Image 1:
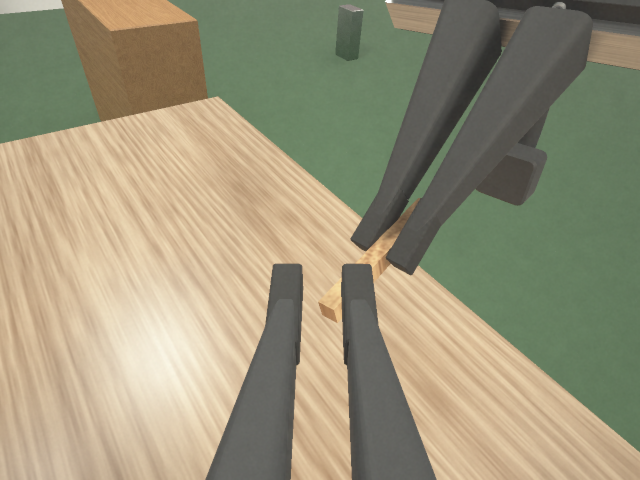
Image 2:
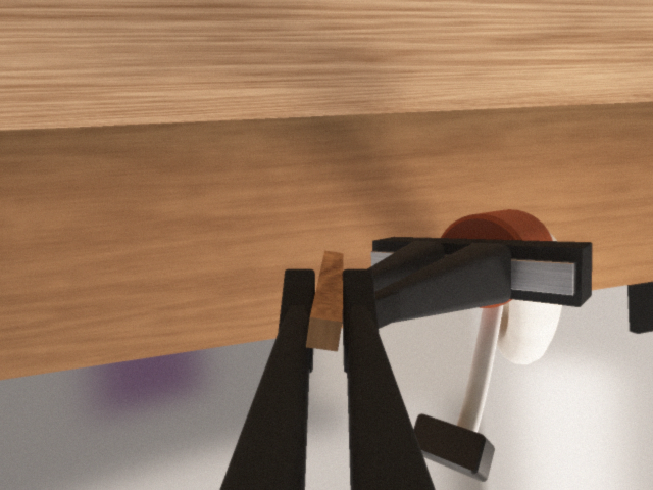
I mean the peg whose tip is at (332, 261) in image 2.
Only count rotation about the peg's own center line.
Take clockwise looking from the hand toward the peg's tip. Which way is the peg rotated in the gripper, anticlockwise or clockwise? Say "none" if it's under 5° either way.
Clockwise
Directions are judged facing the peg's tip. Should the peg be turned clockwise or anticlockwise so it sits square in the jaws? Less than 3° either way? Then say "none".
Clockwise
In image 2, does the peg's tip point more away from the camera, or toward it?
Away
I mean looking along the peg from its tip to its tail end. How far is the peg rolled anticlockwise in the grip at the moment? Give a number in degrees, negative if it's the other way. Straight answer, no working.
8
